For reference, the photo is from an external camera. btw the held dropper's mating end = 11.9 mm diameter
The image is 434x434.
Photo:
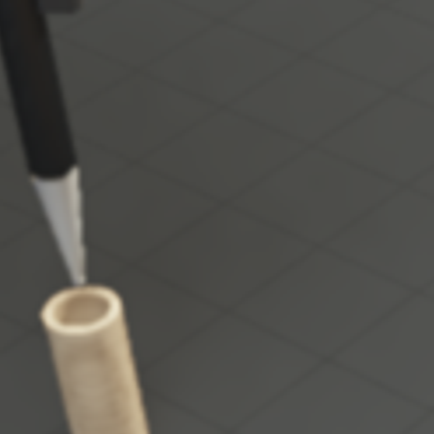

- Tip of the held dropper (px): (79, 282)
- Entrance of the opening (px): (81, 309)
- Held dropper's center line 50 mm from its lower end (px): (43, 126)
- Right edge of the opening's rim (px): (111, 304)
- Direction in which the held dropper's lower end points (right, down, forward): [0.02, 0.74, 0.68]
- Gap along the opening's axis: 10.6 mm
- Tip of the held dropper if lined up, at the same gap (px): (74, 279)
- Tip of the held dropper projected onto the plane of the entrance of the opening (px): (86, 313)

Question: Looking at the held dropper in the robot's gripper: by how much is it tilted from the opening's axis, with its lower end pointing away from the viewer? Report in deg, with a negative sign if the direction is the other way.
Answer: 0

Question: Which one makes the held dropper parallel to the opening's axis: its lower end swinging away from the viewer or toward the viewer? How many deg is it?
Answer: 0°
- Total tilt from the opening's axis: 0°
